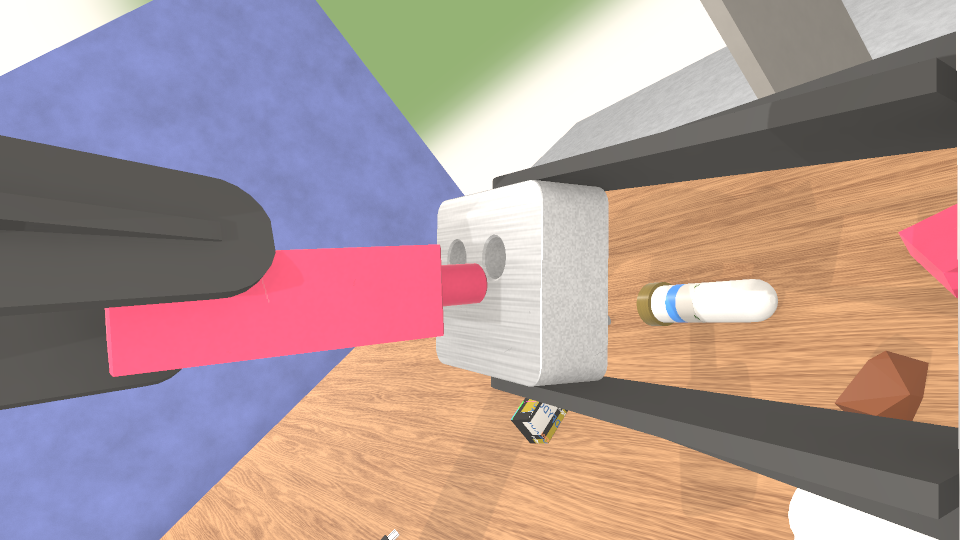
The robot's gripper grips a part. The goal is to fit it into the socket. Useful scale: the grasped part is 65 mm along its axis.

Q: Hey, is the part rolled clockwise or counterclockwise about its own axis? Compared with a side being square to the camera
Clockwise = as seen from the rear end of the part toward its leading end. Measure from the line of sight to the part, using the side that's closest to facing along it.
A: clockwise

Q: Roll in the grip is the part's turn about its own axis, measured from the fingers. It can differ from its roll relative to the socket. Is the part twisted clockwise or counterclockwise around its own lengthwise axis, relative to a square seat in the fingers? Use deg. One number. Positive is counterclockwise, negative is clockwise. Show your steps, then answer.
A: Across its leading end, its midline runs from (457, 263) to (459, 299)
Square in the fingers, that would run from (453, 265) to (462, 298)
So it's rolled about 26° clockwise
So: -26

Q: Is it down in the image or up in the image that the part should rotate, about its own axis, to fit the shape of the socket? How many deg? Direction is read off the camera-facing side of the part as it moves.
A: up, 2°

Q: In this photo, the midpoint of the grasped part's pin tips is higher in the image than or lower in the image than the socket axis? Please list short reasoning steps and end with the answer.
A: Leading end at (458, 281), socket at (474, 259)
Gap along the axis ≈ 4.0 mm
Pushed straight in, it lands at (474, 281)
Its miss has a component of 22.7 px down in the image
Scale that way ≈ 4.57 px/mm
Offset = 22.7 / 4.57 = 5.0 mm
So: lower

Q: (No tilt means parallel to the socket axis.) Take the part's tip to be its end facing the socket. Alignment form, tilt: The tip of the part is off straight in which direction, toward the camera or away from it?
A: The tip is off straight by 2° away from the camera.

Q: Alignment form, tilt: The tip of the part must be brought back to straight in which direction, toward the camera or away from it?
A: The tip must be brought back 2° toward the camera.

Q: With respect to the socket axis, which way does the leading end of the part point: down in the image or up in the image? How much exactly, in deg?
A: up, 4°

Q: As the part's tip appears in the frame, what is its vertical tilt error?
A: Tip tilted up

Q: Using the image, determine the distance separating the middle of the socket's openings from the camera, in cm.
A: 13.7 cm

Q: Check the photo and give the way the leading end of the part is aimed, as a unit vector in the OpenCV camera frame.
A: [0.85, -0.05, 0.52]

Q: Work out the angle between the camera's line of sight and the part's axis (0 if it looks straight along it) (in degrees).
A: 61°

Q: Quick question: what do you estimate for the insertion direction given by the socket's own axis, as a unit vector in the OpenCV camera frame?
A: [0.87, 0.02, 0.50]

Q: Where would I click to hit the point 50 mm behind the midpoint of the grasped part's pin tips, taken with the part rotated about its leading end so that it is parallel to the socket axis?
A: (206, 279)

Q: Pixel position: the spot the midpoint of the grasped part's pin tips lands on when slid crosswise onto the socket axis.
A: (458, 258)
